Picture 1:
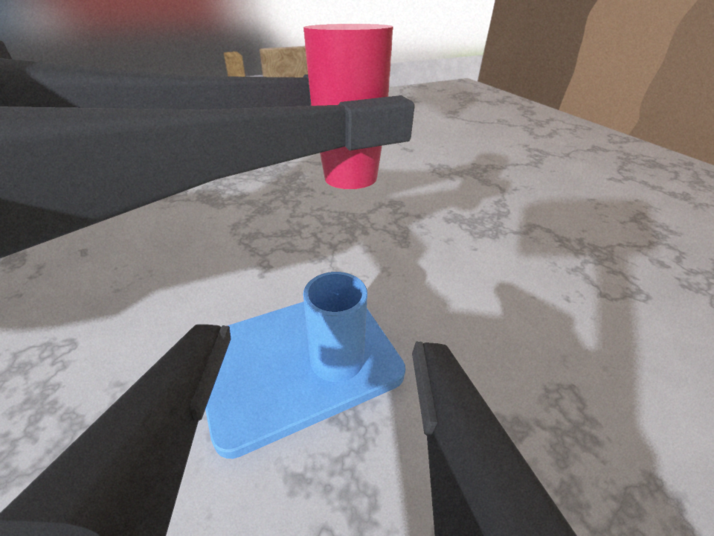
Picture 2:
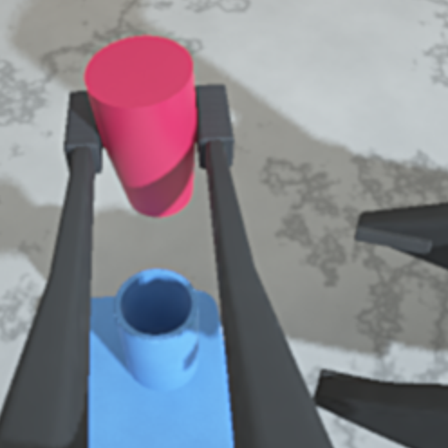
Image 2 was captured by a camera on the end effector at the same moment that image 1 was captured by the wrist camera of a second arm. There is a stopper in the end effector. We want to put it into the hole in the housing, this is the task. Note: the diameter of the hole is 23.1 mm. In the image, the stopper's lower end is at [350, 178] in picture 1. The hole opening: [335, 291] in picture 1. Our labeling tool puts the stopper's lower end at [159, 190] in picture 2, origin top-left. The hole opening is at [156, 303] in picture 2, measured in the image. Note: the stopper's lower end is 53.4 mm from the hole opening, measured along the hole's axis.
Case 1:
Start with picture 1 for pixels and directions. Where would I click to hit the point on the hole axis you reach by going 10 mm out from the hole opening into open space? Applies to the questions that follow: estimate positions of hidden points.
[334, 274]
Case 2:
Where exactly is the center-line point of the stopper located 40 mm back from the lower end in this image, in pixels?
[348, 34]
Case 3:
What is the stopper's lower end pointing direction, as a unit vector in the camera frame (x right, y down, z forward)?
[0.01, 0.80, 0.60]
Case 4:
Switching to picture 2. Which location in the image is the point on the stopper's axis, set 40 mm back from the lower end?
[139, 76]
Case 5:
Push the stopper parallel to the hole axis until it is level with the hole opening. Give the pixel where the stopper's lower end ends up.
[167, 290]
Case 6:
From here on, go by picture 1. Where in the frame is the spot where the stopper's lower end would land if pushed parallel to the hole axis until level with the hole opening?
[349, 294]
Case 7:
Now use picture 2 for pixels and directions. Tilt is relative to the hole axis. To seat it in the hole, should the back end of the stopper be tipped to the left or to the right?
right
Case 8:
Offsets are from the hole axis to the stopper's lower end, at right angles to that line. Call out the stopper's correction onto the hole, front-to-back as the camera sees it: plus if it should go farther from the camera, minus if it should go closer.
-4.8 mm
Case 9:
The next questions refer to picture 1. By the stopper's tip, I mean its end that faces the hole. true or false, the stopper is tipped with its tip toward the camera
true
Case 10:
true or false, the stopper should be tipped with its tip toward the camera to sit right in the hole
false
